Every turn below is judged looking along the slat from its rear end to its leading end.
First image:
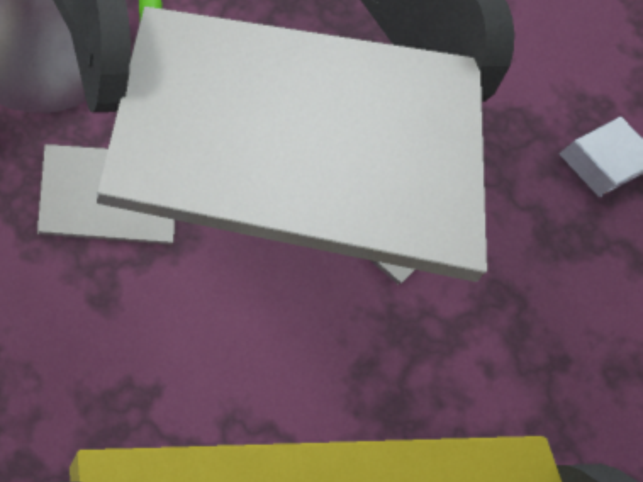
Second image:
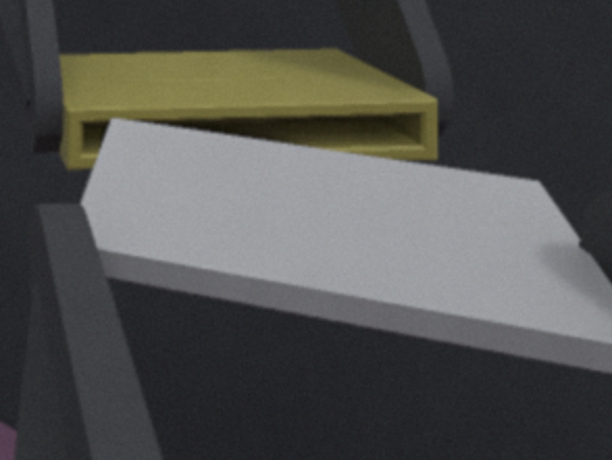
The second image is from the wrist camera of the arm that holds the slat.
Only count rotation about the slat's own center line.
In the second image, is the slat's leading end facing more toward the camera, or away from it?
away

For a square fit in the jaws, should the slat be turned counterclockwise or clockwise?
counterclockwise
